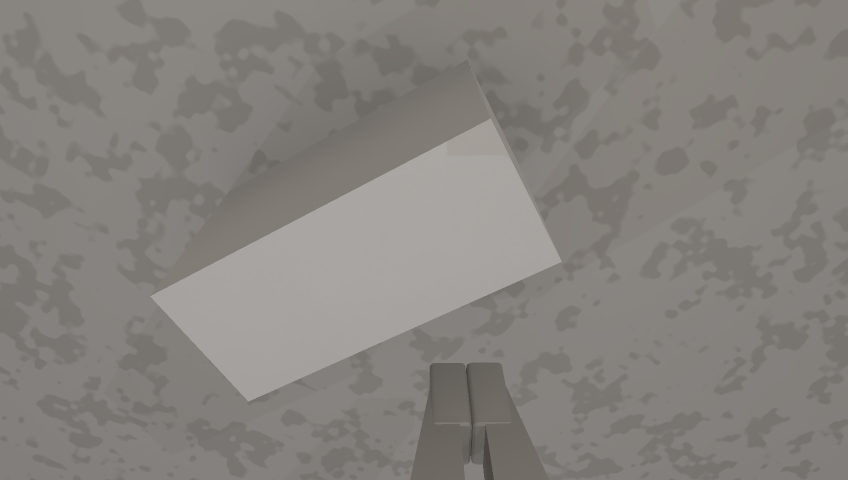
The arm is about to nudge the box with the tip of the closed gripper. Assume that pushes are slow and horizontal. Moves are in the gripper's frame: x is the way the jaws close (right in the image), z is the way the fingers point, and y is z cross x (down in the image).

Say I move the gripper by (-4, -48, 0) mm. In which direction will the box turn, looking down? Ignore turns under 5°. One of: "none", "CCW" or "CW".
CCW
